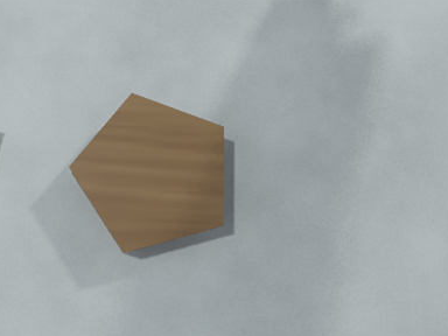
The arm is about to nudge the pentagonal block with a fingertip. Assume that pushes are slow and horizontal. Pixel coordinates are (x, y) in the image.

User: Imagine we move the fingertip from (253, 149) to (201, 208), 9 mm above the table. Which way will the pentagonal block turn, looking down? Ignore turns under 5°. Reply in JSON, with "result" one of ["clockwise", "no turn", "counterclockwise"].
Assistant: {"result": "clockwise"}
